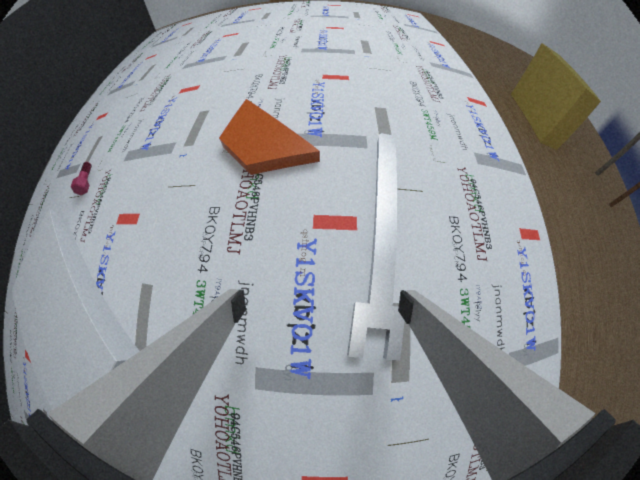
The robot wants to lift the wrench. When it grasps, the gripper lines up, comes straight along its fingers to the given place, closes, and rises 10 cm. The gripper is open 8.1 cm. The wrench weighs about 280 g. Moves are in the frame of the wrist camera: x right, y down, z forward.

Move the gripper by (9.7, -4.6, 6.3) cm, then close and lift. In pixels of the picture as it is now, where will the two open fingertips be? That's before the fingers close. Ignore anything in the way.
(393, 221) and (475, 224)

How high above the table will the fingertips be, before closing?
0.8 cm

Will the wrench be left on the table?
Yes.

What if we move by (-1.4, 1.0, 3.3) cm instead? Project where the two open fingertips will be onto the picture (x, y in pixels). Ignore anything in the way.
(240, 301) and (362, 303)

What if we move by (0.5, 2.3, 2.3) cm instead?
(265, 325) and (392, 325)

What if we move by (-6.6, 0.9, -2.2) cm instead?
(127, 313) and (264, 333)

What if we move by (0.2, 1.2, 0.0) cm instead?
(249, 321) and (400, 321)
